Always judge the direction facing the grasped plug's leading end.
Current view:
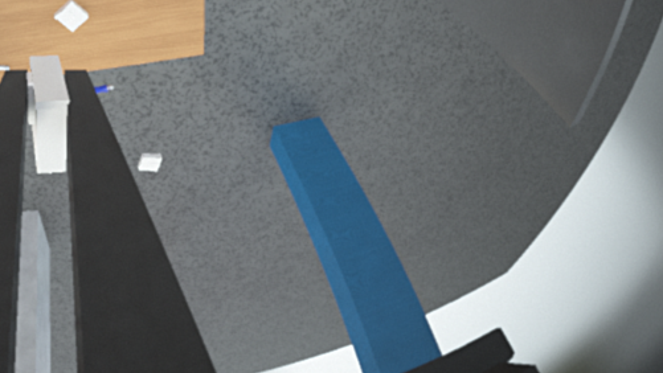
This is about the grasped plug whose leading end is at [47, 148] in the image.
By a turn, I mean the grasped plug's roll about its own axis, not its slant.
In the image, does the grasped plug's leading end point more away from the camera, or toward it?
Away
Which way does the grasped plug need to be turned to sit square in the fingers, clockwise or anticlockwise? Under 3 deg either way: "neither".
Anticlockwise
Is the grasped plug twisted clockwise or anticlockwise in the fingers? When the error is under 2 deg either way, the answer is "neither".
Clockwise
